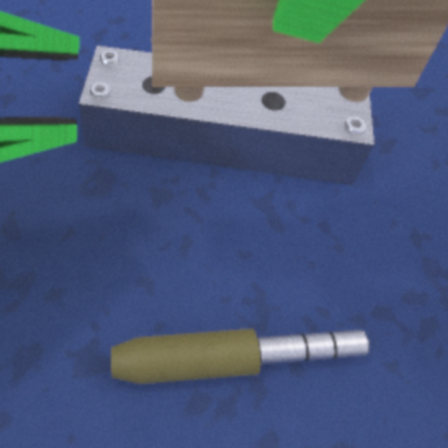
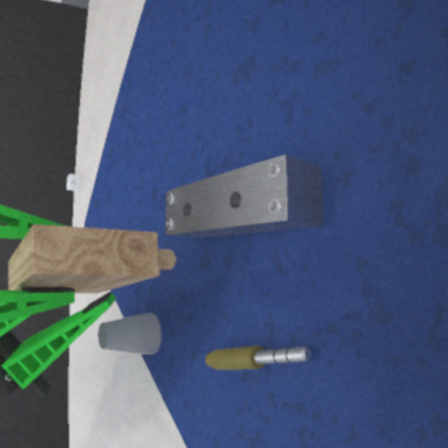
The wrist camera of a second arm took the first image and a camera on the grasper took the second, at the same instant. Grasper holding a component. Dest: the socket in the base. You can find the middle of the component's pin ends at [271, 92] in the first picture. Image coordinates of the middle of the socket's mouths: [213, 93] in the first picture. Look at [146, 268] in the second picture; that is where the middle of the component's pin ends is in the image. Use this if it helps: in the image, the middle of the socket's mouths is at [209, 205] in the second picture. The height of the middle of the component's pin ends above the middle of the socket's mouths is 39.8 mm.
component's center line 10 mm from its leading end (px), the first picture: [278, 63]
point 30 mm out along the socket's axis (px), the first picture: [223, 24]
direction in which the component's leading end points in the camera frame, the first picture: [-0.02, 0.64, 0.77]
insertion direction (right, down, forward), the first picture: [-0.02, 0.65, 0.76]
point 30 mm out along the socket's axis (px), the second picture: [154, 197]
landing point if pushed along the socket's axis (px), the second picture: [224, 271]
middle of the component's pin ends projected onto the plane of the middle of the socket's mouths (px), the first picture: [247, 182]
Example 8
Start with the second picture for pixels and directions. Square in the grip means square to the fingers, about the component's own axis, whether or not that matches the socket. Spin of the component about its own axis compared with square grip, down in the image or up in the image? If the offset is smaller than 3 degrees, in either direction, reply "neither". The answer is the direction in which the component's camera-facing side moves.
up
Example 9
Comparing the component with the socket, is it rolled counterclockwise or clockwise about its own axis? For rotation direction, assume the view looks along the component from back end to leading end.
counterclockwise
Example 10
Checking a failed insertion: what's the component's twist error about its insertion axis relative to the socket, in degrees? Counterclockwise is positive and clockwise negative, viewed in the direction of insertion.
9.9°
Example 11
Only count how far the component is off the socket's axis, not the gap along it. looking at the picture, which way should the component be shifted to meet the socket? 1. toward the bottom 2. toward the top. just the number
2
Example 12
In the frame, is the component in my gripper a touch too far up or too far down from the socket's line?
down
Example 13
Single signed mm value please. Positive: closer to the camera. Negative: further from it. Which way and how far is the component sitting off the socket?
16.4
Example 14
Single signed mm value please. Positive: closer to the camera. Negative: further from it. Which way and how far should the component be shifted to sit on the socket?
-16.4
